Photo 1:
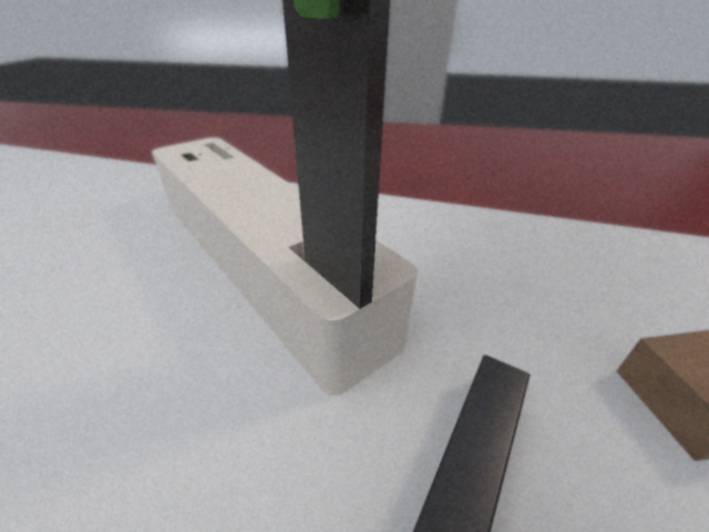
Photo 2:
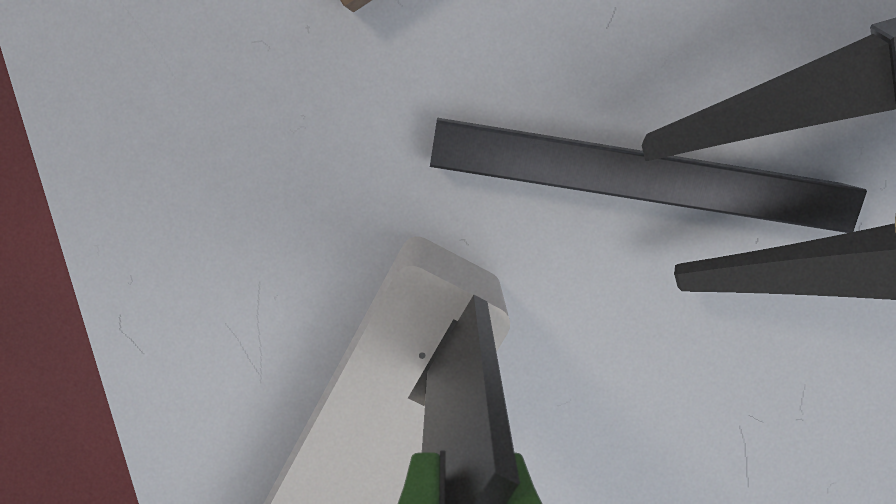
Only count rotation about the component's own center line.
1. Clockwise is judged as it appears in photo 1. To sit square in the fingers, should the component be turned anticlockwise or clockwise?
Anticlockwise
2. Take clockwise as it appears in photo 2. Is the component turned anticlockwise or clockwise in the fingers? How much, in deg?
29° clockwise
